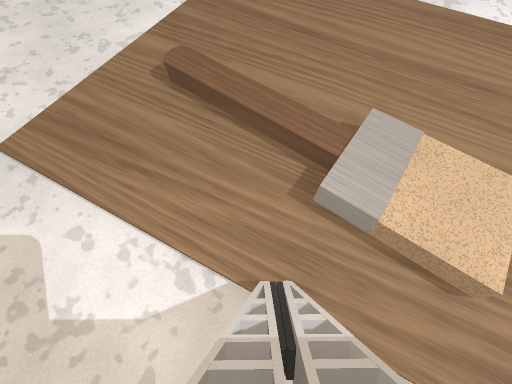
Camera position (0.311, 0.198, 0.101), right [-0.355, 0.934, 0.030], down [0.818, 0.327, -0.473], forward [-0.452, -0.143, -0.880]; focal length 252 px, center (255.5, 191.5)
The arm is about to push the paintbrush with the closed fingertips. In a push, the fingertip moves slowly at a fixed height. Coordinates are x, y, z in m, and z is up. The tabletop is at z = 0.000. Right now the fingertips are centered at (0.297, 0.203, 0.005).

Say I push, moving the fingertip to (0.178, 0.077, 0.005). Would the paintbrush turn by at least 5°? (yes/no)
no
